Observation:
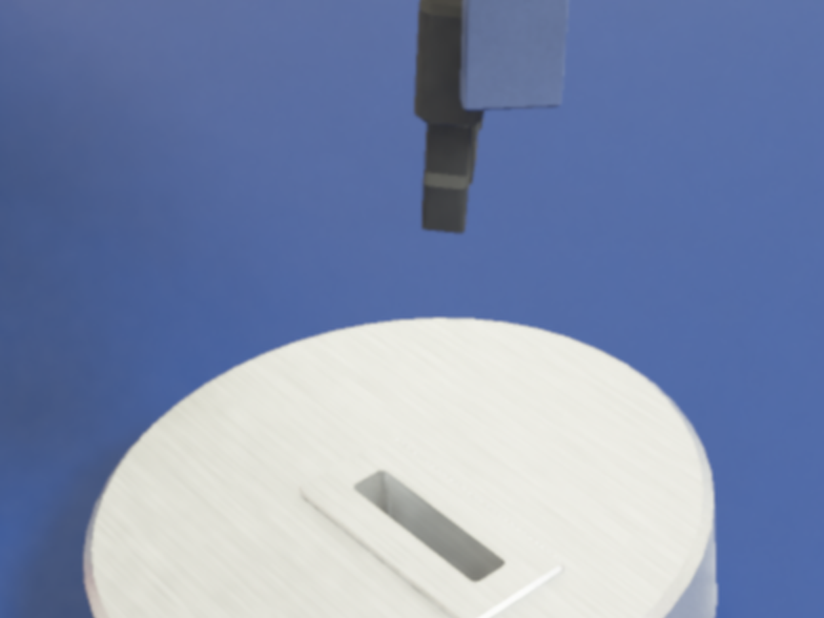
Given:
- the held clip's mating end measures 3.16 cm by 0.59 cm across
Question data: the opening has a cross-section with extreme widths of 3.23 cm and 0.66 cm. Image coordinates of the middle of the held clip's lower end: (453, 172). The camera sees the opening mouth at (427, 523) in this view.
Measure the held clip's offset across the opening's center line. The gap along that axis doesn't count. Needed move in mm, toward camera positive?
4.7 mm

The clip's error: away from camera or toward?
Away from the camera.

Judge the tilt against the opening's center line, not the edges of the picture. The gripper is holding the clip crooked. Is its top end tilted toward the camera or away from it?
toward

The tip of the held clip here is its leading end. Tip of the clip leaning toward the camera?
No

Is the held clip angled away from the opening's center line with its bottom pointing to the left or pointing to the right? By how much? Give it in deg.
8 degrees left

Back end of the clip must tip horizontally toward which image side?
Left

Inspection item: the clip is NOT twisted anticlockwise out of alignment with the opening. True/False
True
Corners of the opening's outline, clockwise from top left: (349, 486), (382, 467), (508, 563), (475, 584)
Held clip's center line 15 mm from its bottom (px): (458, 81)
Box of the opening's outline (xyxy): [349, 467, 508, 584]
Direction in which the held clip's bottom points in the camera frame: [-0.10, 0.78, 0.62]
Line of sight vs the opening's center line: 49 degrees
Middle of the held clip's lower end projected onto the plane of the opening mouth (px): (490, 495)
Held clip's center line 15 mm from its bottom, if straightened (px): (442, 77)
